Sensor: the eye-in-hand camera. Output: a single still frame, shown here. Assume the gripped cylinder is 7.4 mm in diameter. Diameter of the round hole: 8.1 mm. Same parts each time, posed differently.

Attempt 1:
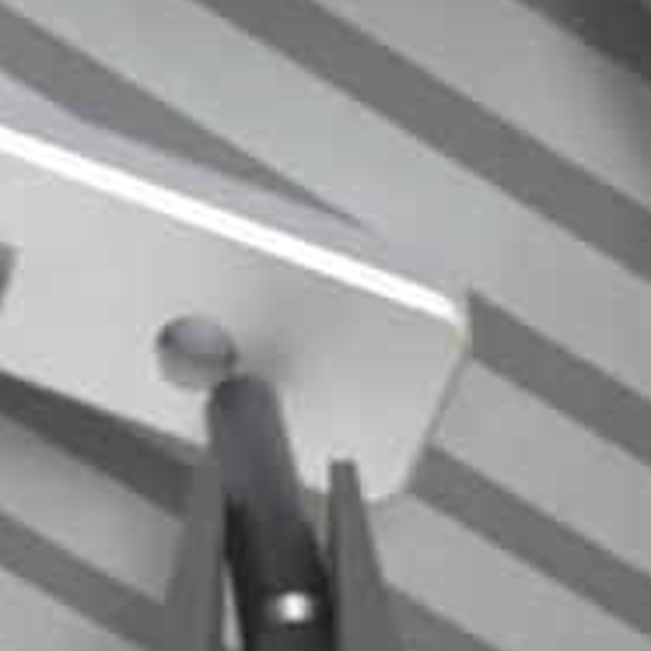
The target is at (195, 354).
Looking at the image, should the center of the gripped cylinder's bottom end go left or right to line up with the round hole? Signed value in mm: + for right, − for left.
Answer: -5.6
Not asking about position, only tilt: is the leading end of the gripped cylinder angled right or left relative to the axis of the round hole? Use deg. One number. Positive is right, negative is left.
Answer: -12
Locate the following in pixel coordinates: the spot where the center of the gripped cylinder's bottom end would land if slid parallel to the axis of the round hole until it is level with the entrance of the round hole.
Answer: (243, 395)

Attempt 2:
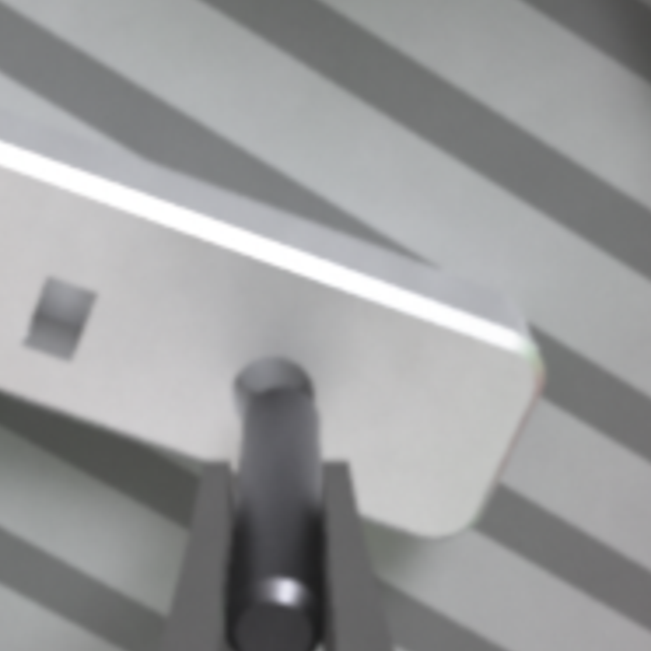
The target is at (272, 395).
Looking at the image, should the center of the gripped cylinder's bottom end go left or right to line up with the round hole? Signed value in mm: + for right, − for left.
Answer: -0.8
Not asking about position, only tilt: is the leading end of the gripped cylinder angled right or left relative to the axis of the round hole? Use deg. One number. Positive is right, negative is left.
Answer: 1
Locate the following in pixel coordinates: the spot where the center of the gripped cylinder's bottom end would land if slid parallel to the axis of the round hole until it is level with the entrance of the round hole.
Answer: (281, 411)

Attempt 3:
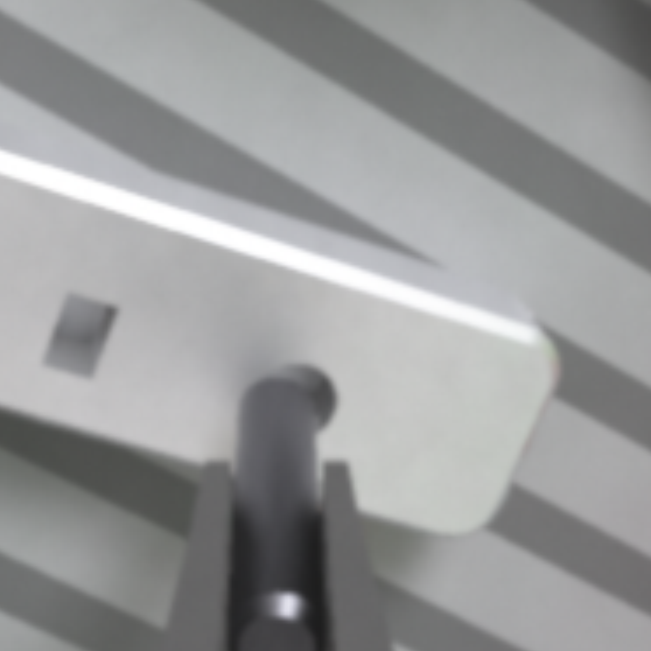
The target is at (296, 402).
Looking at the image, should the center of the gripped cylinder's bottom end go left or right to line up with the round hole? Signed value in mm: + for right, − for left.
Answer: 1.9
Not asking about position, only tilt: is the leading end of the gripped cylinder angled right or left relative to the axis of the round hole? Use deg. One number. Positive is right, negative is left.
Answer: 7
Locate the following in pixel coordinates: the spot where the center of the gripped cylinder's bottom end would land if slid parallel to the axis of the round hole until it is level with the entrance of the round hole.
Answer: (275, 405)

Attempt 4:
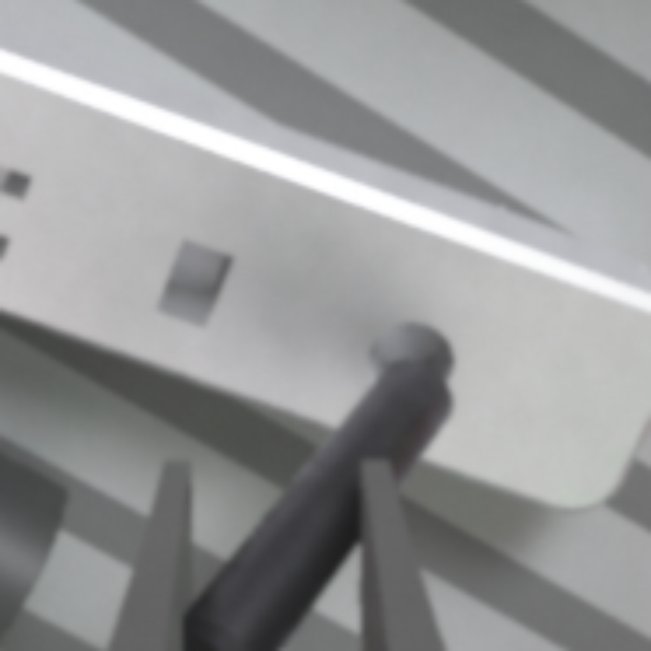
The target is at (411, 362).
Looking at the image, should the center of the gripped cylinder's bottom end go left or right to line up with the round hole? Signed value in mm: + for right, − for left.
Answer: -0.5
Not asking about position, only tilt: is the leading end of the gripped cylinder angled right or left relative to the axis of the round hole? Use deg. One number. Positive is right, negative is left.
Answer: 32
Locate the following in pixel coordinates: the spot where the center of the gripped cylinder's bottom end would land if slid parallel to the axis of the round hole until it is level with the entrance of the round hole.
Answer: (419, 375)

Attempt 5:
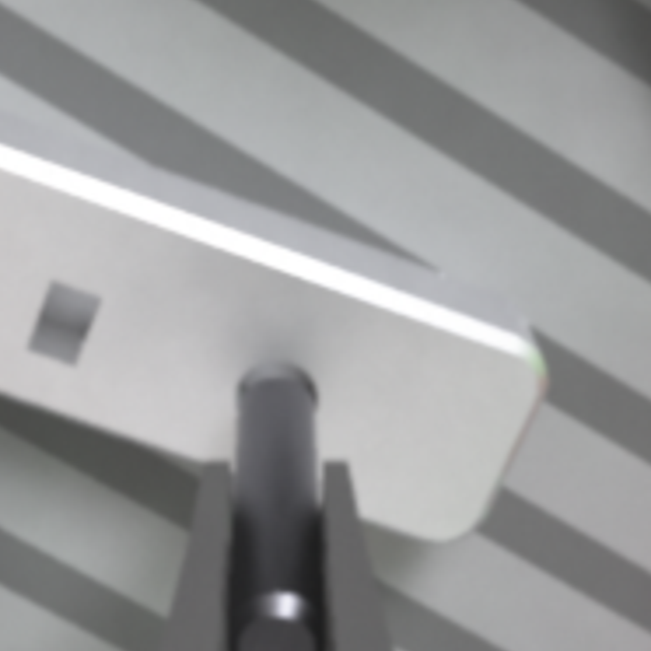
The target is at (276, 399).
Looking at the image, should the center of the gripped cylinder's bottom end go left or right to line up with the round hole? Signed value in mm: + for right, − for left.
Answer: 0.0
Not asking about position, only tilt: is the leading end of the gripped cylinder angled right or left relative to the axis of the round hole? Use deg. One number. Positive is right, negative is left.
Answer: 0
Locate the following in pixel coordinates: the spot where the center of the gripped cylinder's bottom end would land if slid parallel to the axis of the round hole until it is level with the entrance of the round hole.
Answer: (276, 399)

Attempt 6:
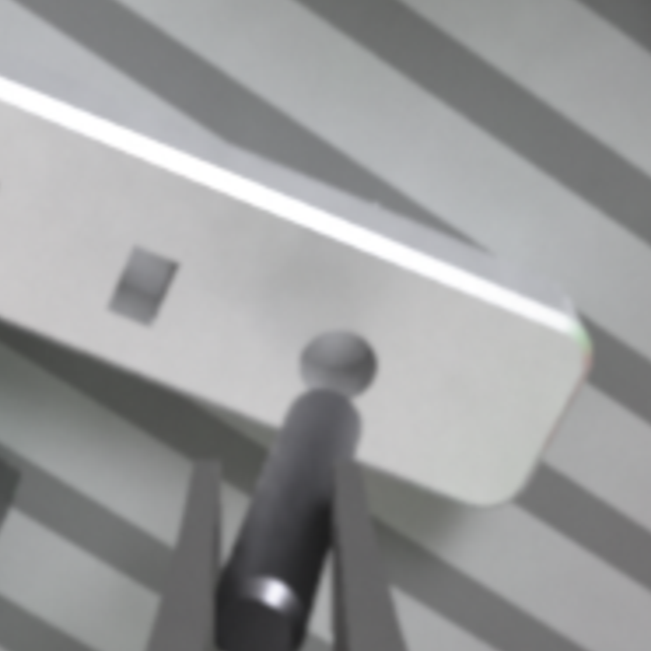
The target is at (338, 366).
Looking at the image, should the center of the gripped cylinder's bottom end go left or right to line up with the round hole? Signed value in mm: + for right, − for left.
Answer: 1.7
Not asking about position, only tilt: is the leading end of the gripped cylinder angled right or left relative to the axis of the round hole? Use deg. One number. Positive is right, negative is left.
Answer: 9
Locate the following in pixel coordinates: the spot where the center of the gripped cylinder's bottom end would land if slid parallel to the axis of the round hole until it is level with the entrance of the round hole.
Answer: (321, 369)

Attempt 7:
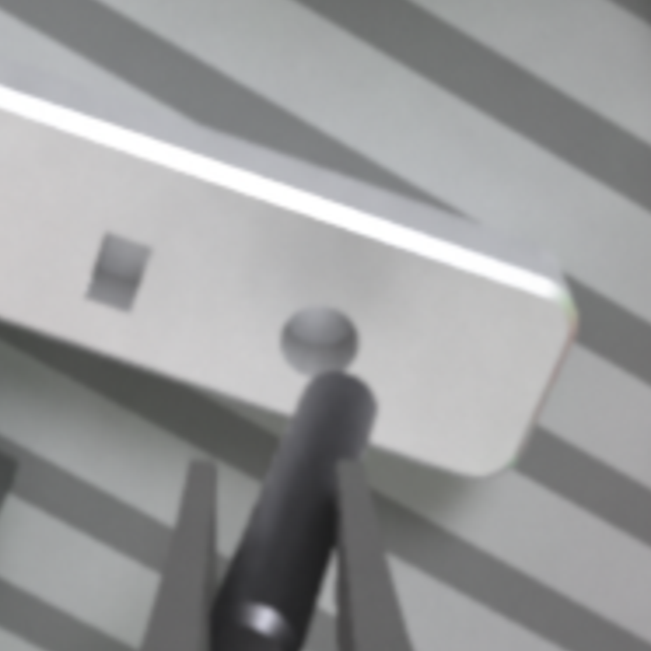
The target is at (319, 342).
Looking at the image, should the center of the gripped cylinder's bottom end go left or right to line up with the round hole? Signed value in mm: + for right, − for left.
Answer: -2.2
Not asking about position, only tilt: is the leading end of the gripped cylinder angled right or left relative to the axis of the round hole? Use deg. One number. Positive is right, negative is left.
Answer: 10
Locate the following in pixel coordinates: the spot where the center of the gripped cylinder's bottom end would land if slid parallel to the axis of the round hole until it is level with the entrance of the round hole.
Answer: (341, 349)

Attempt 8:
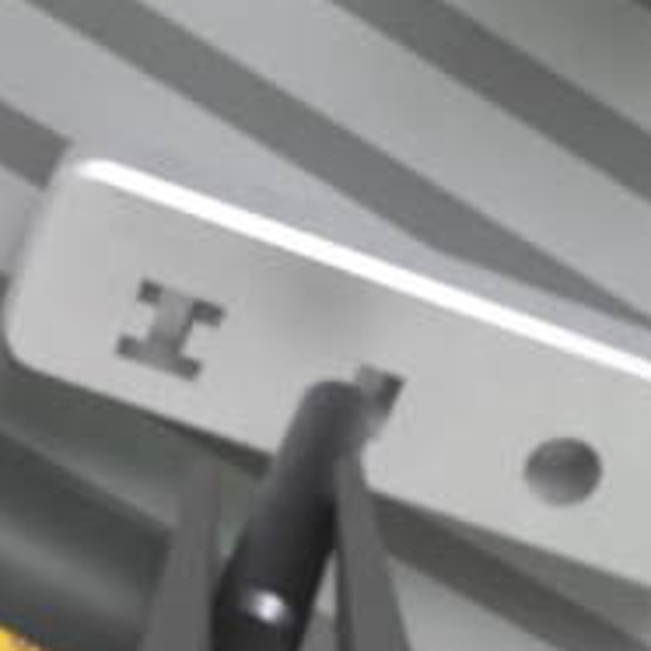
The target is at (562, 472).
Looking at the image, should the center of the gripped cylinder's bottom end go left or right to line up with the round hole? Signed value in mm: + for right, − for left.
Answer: 20.1
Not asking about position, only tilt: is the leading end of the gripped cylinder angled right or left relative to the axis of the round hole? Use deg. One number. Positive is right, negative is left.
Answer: 12
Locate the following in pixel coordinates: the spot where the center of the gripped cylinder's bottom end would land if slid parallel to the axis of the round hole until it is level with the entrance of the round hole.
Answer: (333, 367)
